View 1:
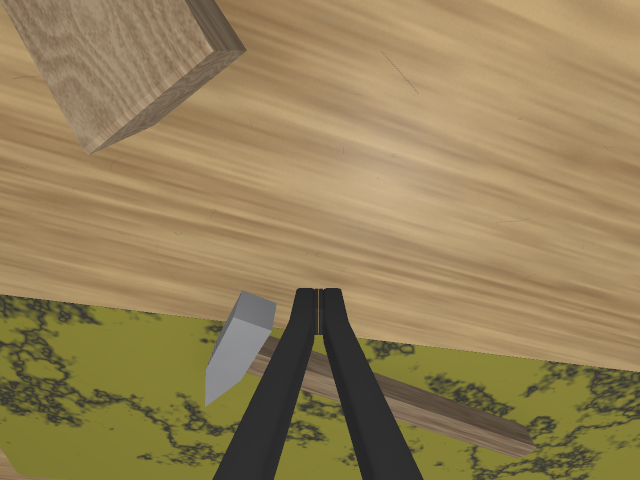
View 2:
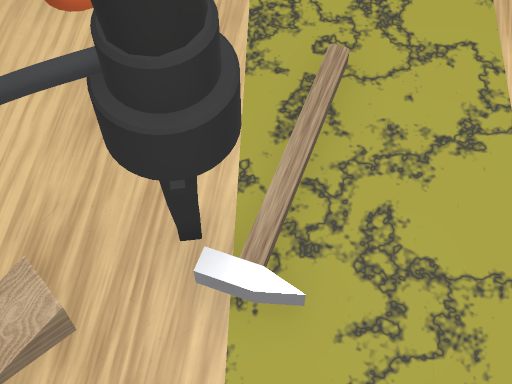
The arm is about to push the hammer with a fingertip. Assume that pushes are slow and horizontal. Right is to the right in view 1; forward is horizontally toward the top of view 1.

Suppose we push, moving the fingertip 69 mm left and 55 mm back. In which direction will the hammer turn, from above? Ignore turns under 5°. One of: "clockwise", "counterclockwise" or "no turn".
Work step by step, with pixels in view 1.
The push goes from (318, 300) to (205, 369).
In view 1, it goes mostly left.
The center of mass is at (265, 356).
The push's line passes above the center of mass.
Pushing left, above the center of mass, turns it counterclockwise.
Answer: counterclockwise

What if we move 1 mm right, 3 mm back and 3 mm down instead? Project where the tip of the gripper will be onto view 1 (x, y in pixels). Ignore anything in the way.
(321, 300)

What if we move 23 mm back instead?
(318, 332)

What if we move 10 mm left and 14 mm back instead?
(300, 320)
